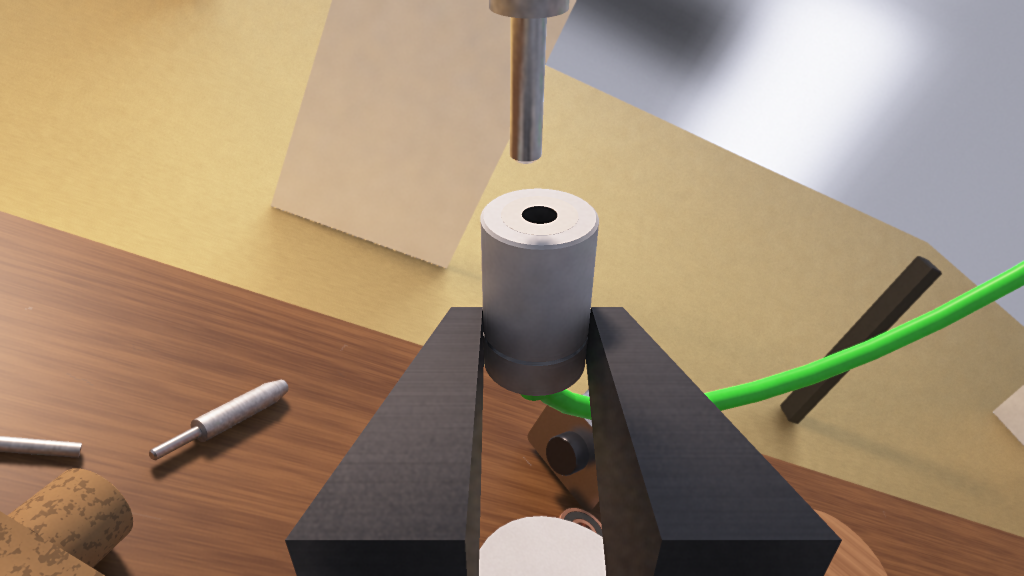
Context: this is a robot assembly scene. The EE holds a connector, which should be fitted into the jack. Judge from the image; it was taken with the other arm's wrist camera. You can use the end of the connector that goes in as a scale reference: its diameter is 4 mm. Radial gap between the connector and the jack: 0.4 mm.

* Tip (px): [525, 158]
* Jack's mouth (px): [539, 215]
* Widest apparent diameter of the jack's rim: 36 px
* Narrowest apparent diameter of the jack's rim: 18 px
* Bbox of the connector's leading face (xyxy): [514, 153, 536, 163]
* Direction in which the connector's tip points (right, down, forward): [0.00, 0.80, 0.60]
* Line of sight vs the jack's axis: 60.1°
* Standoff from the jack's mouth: 8 mm
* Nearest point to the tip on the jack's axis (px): [541, 158]
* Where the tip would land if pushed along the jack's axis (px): [524, 215]

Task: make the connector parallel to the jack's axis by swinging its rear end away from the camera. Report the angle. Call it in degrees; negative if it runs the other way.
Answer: 1.1

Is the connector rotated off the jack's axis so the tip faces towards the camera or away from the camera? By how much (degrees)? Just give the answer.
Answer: Away, 1.1°

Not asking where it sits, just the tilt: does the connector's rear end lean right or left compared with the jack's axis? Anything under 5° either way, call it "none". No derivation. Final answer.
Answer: none
